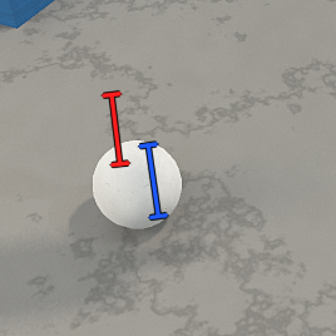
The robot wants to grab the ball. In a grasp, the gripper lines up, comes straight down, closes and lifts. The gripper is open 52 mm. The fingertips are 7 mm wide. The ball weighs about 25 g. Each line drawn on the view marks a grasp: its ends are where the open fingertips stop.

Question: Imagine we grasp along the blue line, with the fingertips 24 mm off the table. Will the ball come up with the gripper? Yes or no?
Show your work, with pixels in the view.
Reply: Open fingertips: [148, 145] and [158, 216]
Way in: clear.
The fingers overlap it by 19 mm from their tips.
Width at the pads: 40 mm
Once gripped, the pads press on it about 20° from head-on.
Weight: about 25 g
Center of mass: [137, 184], 8 mm horizontally from the middle of where it's gripped
The pads can hold that.
Answer: Yes
